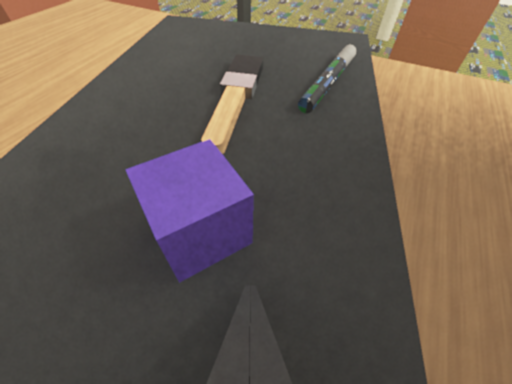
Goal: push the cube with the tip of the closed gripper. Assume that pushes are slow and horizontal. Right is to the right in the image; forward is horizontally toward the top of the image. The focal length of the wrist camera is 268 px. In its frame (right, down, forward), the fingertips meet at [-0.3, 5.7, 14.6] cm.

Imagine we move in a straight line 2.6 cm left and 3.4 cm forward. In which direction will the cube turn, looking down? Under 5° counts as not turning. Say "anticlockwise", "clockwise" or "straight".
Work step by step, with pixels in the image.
The push goes from [250, 296] to [209, 240].
In the image, it goes mostly up.
The center of mass is at [194, 209]. Projected to the push's height, it's at [199, 227].
The push's line passes through the center of mass.
Pushing up, through the center of mass, slides it with almost no turn.
Answer: straight
